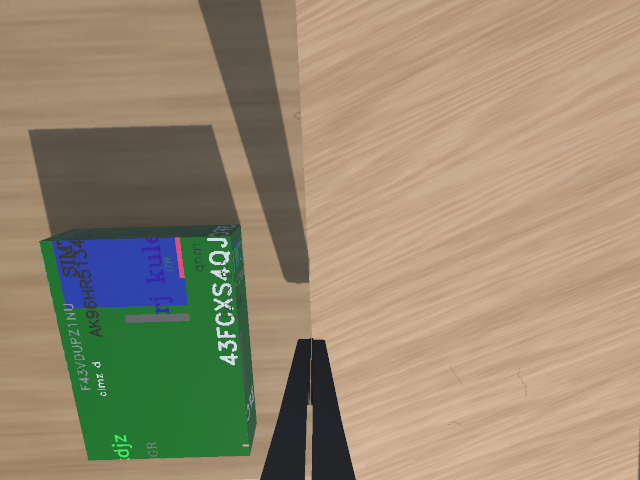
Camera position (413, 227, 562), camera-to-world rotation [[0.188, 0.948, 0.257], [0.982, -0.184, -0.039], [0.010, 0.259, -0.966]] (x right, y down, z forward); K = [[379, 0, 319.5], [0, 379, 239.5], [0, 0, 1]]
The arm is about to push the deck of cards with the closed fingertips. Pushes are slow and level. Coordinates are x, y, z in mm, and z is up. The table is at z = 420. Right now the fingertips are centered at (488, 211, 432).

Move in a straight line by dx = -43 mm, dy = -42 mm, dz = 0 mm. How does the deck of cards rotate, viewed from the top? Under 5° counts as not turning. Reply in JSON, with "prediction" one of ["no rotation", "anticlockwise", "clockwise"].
{"prediction": "anticlockwise"}
